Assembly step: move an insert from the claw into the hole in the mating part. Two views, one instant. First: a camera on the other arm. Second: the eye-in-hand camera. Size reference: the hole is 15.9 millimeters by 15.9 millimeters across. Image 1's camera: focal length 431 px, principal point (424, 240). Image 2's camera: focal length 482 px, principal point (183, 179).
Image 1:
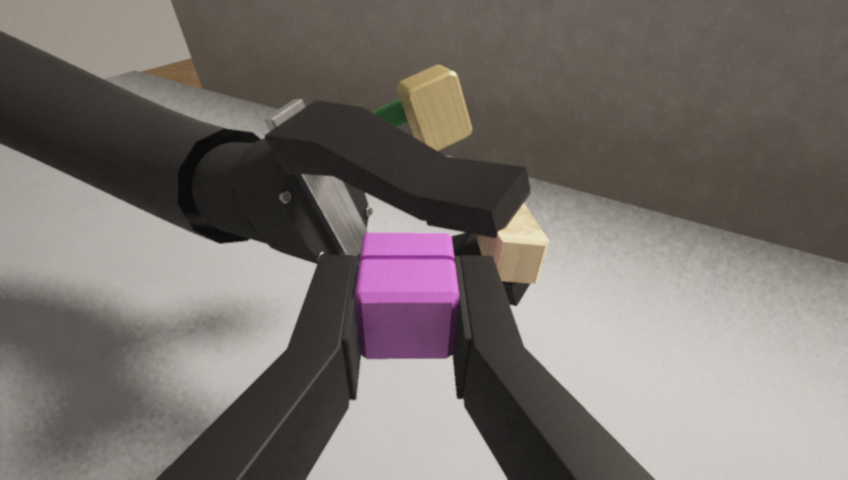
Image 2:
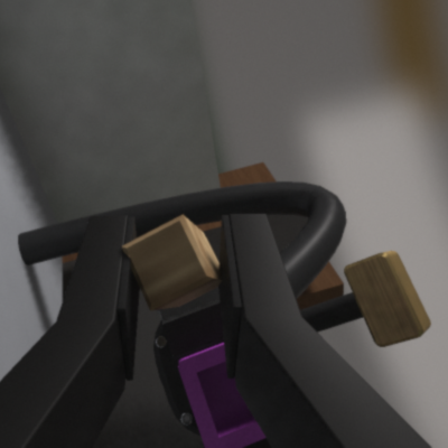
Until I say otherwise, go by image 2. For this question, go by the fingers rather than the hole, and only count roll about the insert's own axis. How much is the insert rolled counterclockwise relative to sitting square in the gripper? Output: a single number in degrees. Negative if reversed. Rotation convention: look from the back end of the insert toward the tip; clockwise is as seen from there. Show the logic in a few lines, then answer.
Across its tip, its midline runs from (182, 248) to (202, 290)
Square in the fingers, that would run from (191, 246) to (192, 293)
So it's rolled about 25° counterclockwise
Answer: 25
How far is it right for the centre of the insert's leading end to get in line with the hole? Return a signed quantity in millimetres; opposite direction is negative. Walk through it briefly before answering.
Tip at (192, 269), hole at (236, 392)
Gap along the axis ≈ 1.7 mm
Pushed straight in, it lands at (192, 270)
Its miss has a component of 42.5 px left
Scale that way ≈ 3.81 px/mm
Offset = 42.5 / 3.81 = 11.2 mm
Answer: 11.2
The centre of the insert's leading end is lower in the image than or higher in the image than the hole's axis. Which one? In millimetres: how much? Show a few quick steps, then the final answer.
Tip at (192, 269), hole at (236, 392)
Gap along the axis ≈ 1.7 mm
Pushed straight in, it lands at (192, 270)
Its miss has a component of 122.5 px up in the image
Scale that way ≈ 4.0 px/mm
Offset = 122.5 / 4.0 = 30.6 mm
Answer: 30.6 mm higher
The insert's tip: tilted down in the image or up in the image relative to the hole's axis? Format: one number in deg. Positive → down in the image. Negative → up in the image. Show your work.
Tip at (192, 269)
30 mm back along its center line: (169, 262)
If it were straight, that would be at (195, 252)
The difference has a component of 10.0 px down in the image
At about 4.81 px/mm, that's 10.0 / 4.81 = 2.1 mm
Its back end leans asin(2.1 / 30) = 4° that way, so its tip points up in the image
Answer: -4
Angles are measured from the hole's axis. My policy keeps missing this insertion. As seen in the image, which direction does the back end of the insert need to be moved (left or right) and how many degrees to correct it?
Right, 11 degrees
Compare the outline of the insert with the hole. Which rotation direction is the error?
Counterclockwise
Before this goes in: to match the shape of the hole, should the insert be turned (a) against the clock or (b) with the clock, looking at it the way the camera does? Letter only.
b
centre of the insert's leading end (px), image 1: (519, 262)
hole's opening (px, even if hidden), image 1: (407, 266)
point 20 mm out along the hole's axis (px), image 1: (407, 225)
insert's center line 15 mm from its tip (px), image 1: (508, 239)
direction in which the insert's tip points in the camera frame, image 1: [0.04, 0.44, -0.90]
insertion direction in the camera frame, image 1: [0.03, 0.61, -0.79]
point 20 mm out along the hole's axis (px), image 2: (247, 404)
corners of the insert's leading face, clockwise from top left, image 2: (161, 258), (202, 238), (223, 280), (181, 301)
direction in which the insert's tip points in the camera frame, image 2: [0.18, 0.23, 0.96]
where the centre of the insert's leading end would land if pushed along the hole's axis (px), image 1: (521, 266)
